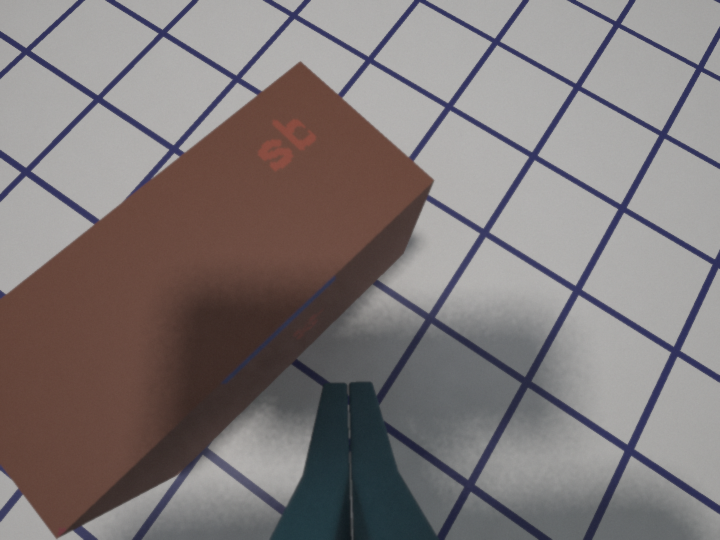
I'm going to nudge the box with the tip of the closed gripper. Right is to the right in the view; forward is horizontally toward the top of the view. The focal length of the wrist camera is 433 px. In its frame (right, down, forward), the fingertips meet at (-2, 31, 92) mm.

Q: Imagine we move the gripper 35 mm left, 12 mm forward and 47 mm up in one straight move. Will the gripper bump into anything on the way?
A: Yes
